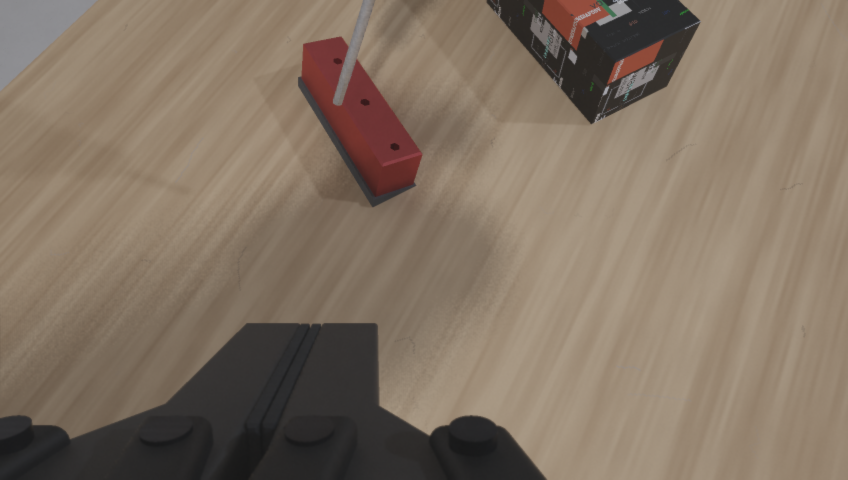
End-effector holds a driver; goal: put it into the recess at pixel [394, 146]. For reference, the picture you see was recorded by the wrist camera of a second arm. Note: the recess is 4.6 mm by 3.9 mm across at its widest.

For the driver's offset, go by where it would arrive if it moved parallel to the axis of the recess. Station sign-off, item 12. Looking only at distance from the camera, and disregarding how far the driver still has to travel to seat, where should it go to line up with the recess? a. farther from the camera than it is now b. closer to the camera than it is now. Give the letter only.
a

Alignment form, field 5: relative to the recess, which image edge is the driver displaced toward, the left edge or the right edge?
Left edge

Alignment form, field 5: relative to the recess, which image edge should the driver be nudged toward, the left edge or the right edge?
Right edge

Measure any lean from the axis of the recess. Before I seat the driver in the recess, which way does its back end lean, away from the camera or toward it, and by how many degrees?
Away from the camera, by 8 degrees.

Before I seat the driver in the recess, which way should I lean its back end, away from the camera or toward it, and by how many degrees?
Toward the camera, by 8 degrees.

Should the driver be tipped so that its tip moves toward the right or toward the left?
Its tip should move toward the right.

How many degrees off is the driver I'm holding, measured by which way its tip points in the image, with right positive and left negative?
-8°

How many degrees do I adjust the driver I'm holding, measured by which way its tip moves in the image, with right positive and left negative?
8°
